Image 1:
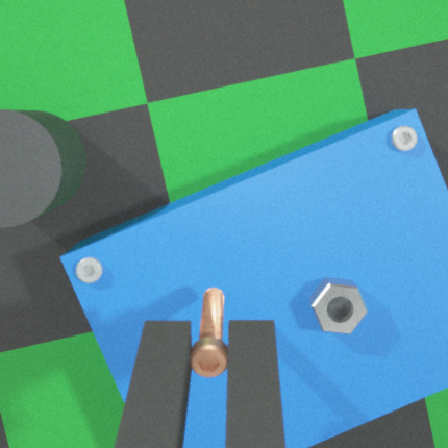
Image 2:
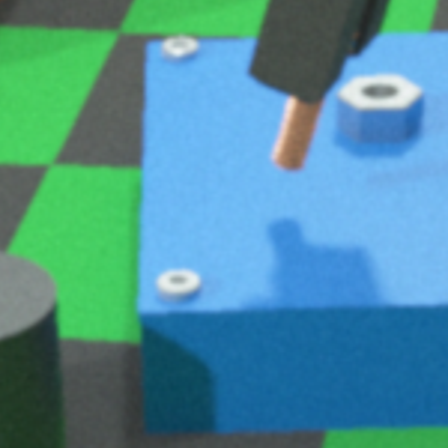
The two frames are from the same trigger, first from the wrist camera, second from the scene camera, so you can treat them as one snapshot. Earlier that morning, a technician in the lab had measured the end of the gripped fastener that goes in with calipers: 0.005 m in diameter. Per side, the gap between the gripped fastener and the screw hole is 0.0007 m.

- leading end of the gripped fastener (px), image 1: [213, 296]
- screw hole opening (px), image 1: [340, 309]
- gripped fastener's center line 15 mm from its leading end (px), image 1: [210, 336]
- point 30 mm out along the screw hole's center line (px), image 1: [367, 359]
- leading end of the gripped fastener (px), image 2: [288, 163]
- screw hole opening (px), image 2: [379, 91]
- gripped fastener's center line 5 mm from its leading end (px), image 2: [296, 135]
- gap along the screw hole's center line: 0.8 mm
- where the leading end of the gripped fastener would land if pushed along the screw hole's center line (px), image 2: [288, 168]
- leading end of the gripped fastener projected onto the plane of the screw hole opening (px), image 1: [213, 295]
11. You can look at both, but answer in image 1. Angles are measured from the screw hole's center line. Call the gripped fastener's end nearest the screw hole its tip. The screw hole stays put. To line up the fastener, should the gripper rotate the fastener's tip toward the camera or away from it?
Rotate the tip 16.0° away from the camera.
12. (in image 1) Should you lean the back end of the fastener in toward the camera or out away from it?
toward
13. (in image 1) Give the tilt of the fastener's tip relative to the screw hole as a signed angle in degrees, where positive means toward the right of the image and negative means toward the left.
+4.3°
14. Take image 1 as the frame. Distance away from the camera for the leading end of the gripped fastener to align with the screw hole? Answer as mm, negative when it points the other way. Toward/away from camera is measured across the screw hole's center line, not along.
10.7
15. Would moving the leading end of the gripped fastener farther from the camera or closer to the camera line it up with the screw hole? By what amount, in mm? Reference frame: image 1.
10.7 mm farther
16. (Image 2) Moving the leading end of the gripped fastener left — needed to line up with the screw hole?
no
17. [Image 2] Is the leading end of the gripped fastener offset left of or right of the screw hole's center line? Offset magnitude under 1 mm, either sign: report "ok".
left
